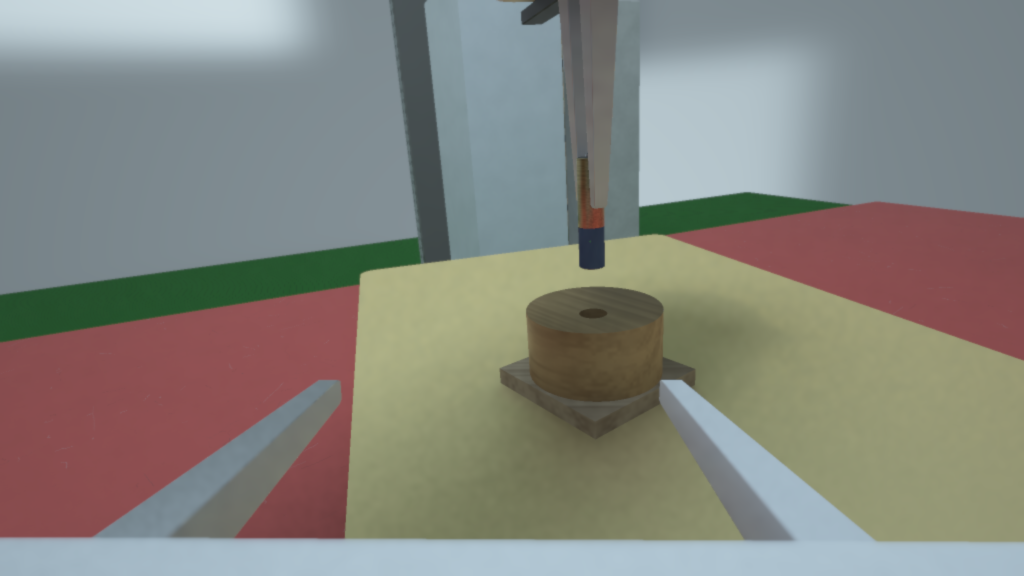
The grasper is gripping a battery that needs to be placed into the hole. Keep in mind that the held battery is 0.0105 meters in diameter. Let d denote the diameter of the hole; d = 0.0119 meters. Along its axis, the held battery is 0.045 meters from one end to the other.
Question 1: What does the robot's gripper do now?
It's lined up and straight, so guide it straight in.
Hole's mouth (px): (593, 313)
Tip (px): (592, 266)
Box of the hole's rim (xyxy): [579, 308, 607, 318]
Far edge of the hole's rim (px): (593, 308)
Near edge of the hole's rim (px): (593, 318)
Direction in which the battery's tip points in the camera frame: [0.07, 0.95, 0.30]
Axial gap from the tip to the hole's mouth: 20.4 mm
